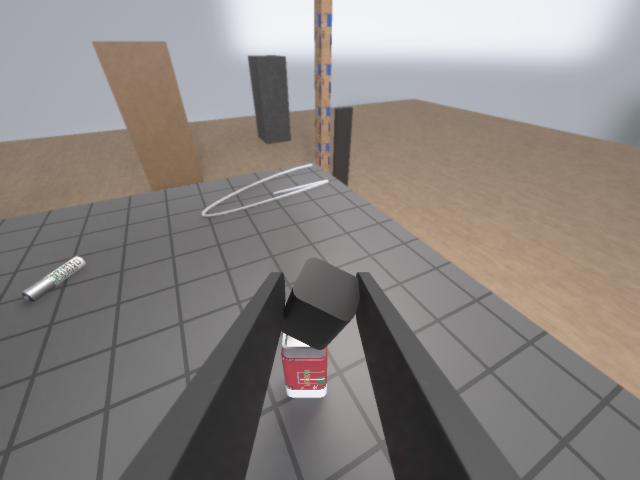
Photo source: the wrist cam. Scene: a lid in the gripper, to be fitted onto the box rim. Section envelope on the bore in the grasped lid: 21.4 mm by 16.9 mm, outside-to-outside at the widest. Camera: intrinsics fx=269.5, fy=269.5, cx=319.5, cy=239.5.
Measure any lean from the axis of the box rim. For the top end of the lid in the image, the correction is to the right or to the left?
left
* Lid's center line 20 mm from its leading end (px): (319, 303)
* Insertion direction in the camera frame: [0.00, 0.80, 0.59]
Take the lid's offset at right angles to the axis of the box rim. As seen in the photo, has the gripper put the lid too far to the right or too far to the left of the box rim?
It has put it too far to the right.
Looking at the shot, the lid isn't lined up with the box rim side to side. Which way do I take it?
Left
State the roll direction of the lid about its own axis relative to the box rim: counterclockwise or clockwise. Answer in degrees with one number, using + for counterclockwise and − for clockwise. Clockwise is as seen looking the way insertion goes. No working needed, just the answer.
-19
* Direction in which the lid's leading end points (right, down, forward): [-0.27, 0.61, 0.75]
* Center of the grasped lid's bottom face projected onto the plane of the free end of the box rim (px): (308, 336)
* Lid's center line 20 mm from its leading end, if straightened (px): (306, 292)
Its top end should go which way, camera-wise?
Away from the camera.
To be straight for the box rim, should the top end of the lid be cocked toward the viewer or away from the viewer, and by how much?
Away from the viewer, 16°
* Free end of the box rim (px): (304, 333)
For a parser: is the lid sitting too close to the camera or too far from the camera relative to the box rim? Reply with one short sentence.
It is too close to the camera.
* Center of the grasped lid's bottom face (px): (307, 321)
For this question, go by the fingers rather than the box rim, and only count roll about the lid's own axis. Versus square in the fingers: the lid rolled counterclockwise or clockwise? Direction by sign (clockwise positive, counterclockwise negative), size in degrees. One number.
21
